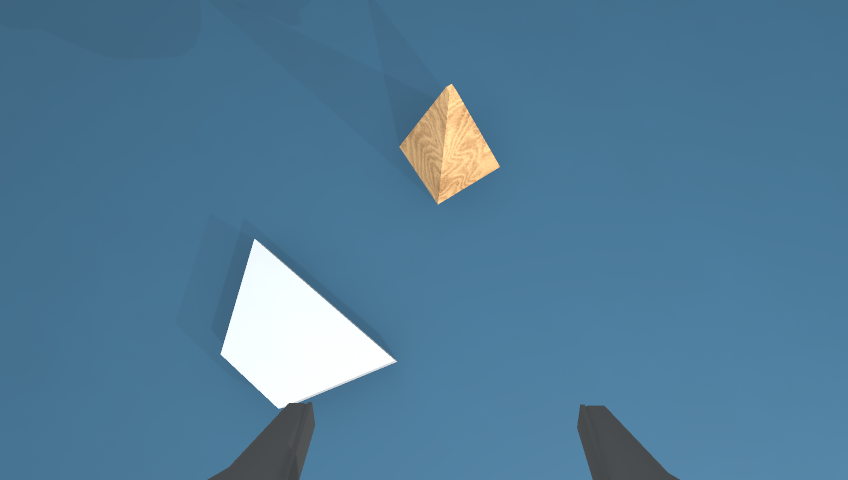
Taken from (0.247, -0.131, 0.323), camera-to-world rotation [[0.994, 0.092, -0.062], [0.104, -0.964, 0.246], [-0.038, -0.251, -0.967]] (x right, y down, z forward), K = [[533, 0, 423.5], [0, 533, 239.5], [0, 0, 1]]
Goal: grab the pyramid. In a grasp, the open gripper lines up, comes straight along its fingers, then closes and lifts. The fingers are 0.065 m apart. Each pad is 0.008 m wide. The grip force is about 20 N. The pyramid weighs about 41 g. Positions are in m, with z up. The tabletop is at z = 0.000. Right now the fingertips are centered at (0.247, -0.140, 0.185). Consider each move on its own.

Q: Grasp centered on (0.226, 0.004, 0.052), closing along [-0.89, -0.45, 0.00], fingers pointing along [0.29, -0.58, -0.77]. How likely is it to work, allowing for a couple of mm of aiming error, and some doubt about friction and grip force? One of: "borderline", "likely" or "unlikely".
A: likely

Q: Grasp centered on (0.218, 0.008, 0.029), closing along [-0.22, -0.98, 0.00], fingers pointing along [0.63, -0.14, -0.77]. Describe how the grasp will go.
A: It slips out as the fingers close.

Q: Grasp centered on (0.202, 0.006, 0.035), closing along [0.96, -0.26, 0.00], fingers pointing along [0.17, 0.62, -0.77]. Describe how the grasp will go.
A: A finger hits the pyramid on the way in.

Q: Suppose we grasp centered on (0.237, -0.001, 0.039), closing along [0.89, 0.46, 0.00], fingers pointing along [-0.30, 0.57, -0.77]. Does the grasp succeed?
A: Yes

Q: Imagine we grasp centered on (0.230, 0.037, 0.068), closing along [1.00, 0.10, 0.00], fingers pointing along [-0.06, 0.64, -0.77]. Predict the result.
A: The fingers miss it, and close on air.

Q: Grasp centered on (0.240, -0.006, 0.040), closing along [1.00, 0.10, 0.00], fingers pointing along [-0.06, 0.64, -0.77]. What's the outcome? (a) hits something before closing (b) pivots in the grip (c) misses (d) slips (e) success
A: d

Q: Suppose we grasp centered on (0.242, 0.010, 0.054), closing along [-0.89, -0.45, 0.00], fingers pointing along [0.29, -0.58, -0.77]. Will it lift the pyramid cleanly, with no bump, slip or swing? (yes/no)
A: yes

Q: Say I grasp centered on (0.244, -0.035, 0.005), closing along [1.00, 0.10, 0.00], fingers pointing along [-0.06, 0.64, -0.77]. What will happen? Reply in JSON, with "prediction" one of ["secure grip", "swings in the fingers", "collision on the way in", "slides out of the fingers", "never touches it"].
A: {"prediction": "never touches it"}
